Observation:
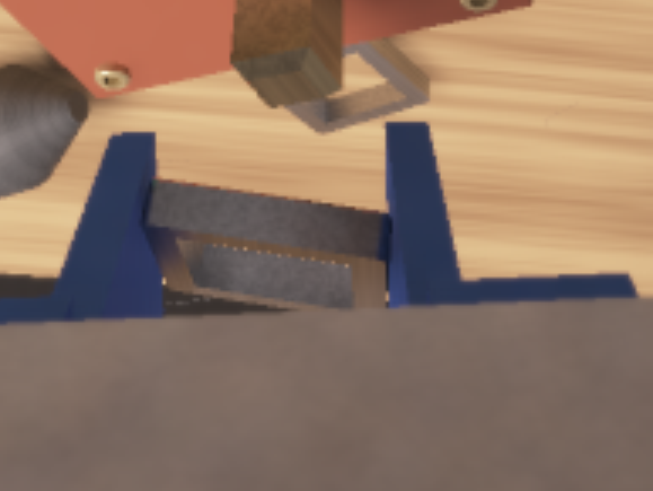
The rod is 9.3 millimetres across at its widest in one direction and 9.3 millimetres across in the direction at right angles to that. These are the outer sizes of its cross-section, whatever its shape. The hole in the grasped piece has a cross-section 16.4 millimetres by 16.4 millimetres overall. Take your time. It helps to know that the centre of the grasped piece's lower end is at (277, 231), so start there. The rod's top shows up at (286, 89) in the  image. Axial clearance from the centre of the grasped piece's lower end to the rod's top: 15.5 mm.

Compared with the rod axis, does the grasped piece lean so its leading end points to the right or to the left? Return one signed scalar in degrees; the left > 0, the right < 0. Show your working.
Leading end at (277, 231)
10 mm back along its center line: (257, 340)
If it were straight, that would be at (271, 337)
The difference has a component of 14.2 px to the left
At about 10.71 px/mm, that's 14.2 / 10.71 = 1.3 mm
Its tail end leans asin(1.3 / 10) = 7° that way, so its leading end points to the right
Answer: -7
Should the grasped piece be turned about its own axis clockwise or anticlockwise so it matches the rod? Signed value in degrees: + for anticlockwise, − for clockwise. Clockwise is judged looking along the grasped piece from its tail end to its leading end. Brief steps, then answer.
Across its leading end, its midline runs from (164, 214) to (391, 248)
Matched to the rod, that would run from (178, 228) to (383, 234)
So it's rolled about 22° clockwise
Answer: 22
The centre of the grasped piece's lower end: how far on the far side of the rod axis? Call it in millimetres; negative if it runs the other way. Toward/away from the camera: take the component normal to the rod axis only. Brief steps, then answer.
Leading end at (277, 231), rod at (286, 89)
Gap along the axis ≈ 15.5 mm
Pushed straight on, it lands at (284, 89)
Its miss has a component of 0.1 px nearer to the camera
Scale that way ≈ 4.83 px/mm
Offset = 0.1 / 4.83 = 0.0 mm
Answer: 0.0
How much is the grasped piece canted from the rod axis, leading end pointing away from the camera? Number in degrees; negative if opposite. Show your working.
If it were straight, the grasped piece would be seen about 66° from end-on
It's seen about 74° from end-on
Its tail end leans 74 - 66 = 8° further from the camera, so its leading end points nearer to the camera
Answer: -8
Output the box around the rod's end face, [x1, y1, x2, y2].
[248, 70, 323, 108]
